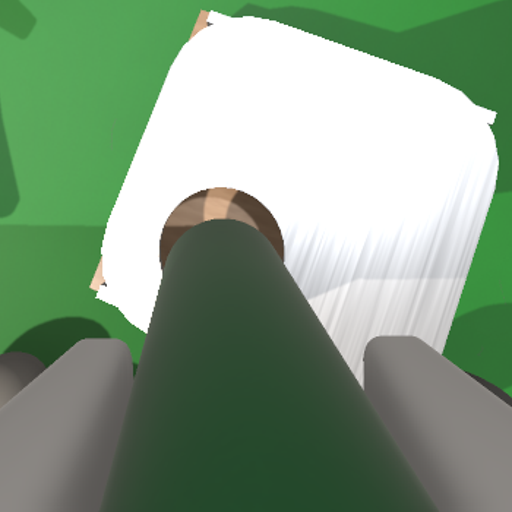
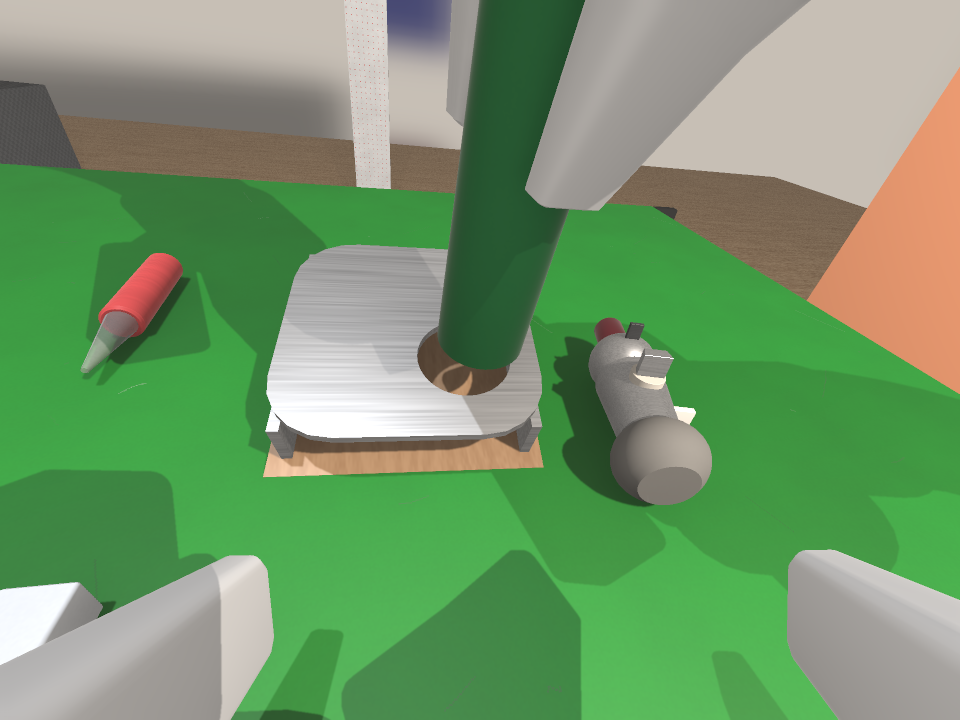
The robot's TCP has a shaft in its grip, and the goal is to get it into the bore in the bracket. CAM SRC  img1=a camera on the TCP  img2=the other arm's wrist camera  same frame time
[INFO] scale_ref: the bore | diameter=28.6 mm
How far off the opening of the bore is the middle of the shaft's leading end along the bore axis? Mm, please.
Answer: 6.1 mm

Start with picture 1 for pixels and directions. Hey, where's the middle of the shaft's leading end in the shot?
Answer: (223, 279)

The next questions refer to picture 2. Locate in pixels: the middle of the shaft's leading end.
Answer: (480, 337)

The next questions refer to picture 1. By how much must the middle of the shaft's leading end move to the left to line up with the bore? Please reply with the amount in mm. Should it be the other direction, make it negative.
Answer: 0.6

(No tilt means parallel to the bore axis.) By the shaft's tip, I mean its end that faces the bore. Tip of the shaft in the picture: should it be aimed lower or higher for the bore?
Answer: lower

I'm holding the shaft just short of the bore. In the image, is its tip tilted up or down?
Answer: Up

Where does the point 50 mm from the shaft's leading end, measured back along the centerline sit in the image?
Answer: (241, 401)

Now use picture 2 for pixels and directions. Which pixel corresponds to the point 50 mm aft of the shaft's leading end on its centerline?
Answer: (519, 168)

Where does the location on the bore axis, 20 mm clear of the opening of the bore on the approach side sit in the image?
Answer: (472, 310)

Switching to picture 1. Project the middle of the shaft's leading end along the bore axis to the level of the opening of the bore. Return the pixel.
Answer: (223, 273)

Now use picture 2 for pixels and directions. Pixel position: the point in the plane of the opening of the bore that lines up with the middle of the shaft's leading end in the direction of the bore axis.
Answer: (477, 350)

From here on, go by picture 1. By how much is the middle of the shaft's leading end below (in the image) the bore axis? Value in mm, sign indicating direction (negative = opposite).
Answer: 4.8

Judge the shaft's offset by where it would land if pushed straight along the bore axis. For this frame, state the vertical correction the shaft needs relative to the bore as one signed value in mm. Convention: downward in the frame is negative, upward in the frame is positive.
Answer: +4.8 mm

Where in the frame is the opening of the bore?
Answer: (221, 251)

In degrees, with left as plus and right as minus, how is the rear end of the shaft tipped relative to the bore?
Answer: -4°

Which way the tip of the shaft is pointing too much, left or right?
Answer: It points too much to the left.

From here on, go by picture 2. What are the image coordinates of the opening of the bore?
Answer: (464, 356)

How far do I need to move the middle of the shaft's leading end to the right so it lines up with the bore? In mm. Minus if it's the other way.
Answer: -3.7

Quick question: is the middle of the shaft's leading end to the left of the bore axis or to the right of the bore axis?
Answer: Right
